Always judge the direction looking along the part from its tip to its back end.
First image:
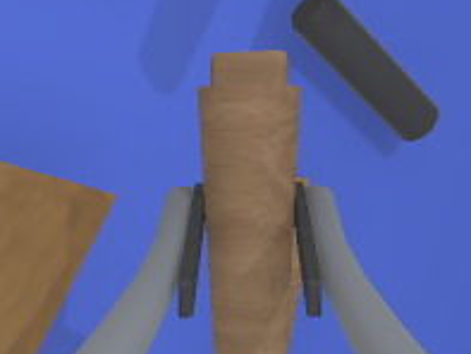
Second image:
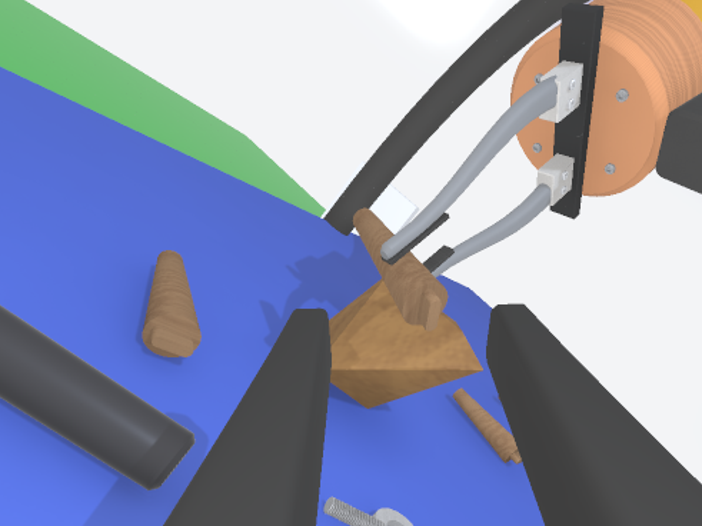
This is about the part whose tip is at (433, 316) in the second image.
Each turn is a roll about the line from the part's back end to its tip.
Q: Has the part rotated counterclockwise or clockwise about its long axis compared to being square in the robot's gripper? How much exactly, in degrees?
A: clockwise, 18°
